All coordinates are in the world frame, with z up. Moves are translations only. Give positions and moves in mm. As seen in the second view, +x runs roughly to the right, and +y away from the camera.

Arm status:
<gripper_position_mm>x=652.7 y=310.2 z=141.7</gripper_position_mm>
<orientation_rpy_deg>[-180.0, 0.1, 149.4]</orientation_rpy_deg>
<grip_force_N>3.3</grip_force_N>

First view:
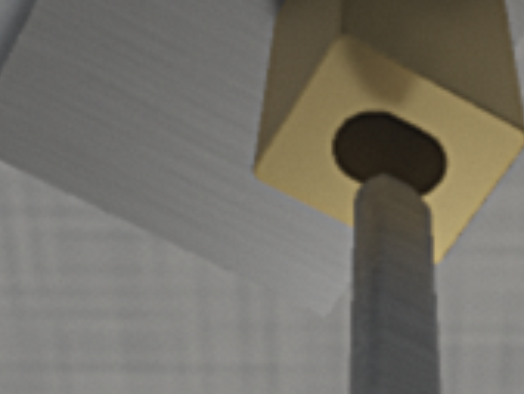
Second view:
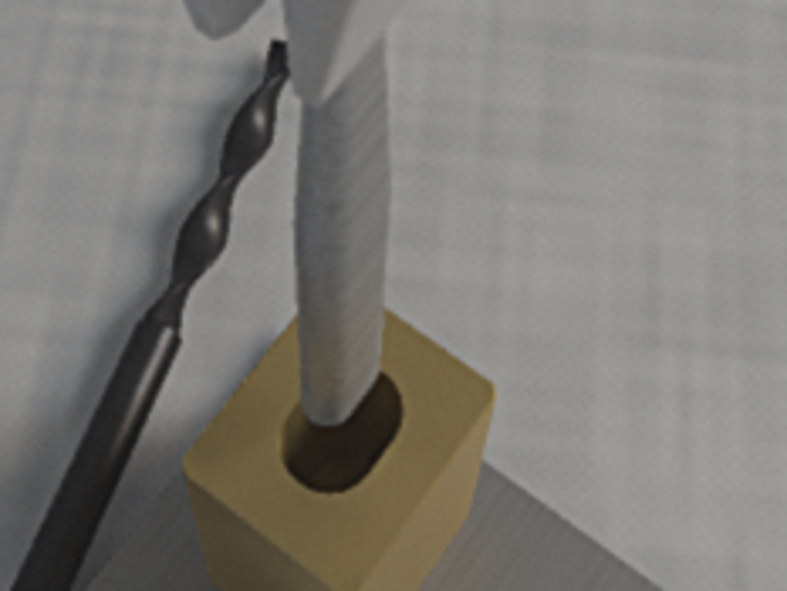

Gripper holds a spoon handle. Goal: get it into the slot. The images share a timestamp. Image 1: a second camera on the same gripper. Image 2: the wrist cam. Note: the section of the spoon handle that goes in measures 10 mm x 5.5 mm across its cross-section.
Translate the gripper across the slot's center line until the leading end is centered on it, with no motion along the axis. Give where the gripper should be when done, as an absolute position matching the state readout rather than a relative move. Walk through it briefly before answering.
Now at x=652.7 y=310.2 z=141.7
Move by x=0.2 y=-0.3 z=0.0
x: 652.7 + 0.2 = 652.9
y: 310.2 - 0.3 = 309.9
z: 141.7 + 0.0 = 141.7
Answer: x=652.9 y=309.9 z=141.7

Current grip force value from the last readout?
3.3 N
